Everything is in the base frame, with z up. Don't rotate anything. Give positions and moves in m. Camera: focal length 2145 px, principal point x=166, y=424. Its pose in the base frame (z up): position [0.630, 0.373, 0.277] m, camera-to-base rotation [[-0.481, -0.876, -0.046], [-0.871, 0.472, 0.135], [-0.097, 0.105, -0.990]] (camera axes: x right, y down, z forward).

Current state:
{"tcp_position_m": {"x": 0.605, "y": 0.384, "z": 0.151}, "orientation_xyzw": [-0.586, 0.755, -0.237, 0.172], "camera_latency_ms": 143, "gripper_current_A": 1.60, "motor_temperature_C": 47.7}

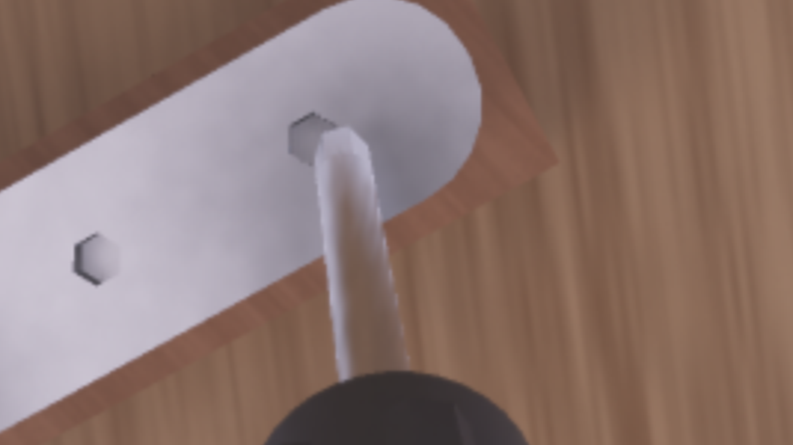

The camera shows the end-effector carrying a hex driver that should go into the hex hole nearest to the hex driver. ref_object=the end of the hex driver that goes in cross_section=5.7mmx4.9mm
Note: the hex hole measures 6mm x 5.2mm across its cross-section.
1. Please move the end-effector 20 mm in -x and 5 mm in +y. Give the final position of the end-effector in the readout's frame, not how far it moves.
{"x": 0.585, "y": 0.389, "z": 0.151}
